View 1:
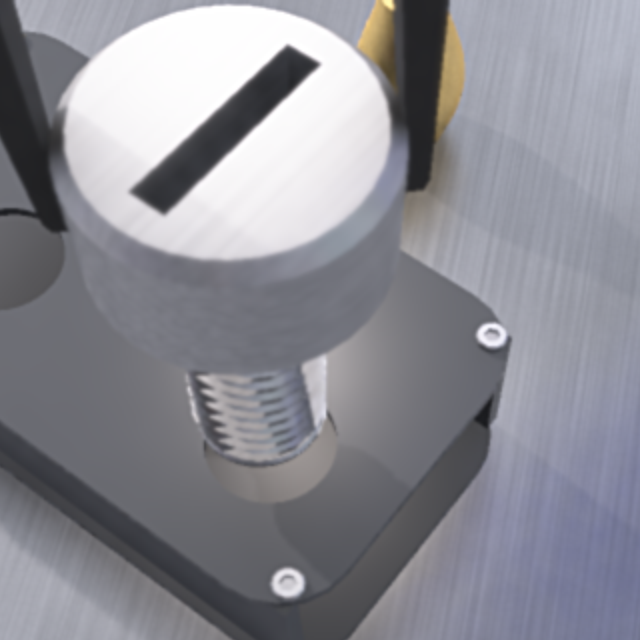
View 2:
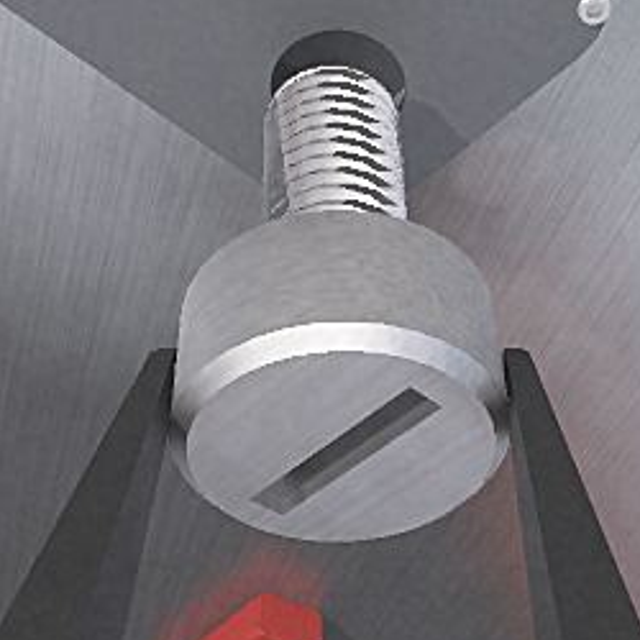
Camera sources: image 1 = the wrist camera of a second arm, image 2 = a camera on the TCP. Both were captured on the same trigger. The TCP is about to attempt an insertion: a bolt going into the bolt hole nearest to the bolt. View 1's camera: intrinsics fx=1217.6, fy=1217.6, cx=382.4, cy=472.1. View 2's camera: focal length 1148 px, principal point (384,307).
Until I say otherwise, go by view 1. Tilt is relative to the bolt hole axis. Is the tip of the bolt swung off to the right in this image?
No.
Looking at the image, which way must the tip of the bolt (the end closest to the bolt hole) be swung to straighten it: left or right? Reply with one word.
right
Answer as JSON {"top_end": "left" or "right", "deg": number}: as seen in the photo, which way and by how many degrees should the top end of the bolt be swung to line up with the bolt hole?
{"top_end": "left", "deg": 2}
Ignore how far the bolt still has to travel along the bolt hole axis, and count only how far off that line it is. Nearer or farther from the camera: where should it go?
nearer
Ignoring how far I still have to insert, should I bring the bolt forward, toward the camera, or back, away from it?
I should bring it forward.
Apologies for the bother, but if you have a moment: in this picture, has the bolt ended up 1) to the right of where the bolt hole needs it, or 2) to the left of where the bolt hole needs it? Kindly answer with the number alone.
2
